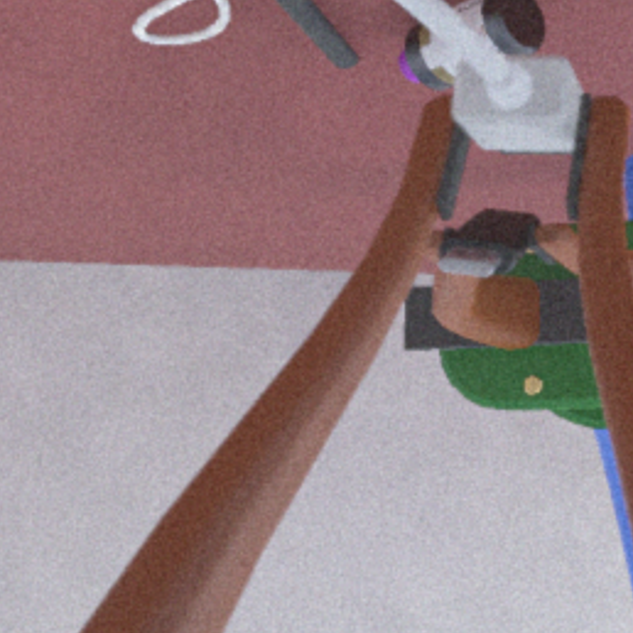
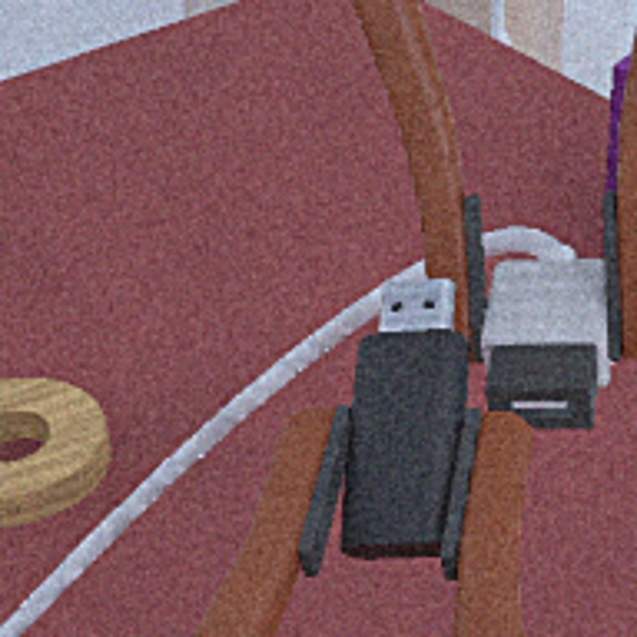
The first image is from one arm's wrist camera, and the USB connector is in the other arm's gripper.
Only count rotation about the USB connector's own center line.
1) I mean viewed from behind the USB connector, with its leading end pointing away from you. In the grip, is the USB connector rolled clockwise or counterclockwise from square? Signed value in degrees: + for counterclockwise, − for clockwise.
9
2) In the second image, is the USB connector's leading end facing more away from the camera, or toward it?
Away
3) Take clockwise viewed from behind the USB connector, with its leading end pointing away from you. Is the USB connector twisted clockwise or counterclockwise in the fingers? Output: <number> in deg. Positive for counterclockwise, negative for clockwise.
9
